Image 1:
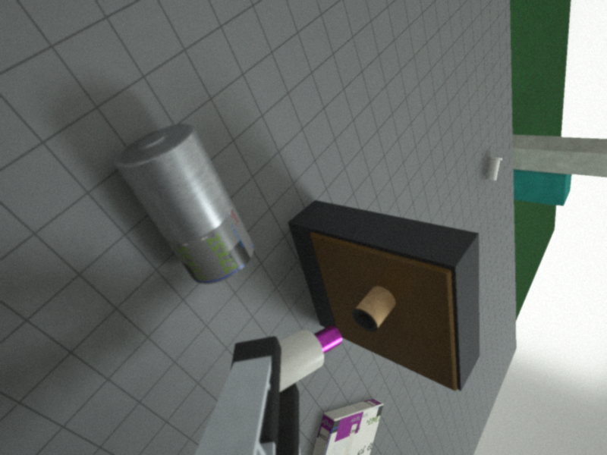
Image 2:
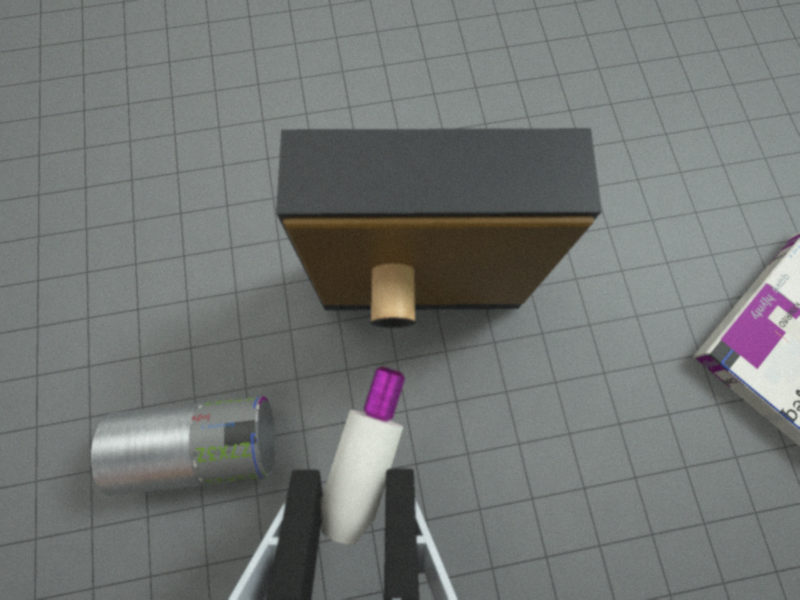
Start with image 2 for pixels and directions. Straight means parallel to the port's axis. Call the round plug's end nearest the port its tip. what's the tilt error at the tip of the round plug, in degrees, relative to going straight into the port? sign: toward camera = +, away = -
+8°

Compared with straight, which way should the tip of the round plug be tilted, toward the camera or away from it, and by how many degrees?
Away from the camera, 8°

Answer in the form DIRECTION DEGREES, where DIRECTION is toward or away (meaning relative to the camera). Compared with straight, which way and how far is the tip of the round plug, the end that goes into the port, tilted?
toward 8

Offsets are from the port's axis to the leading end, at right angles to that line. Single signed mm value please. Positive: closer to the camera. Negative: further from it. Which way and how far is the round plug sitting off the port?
-5.9

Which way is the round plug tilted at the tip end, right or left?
Right

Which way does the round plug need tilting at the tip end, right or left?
Left

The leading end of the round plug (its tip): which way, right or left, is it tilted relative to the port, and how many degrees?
Right, 18°
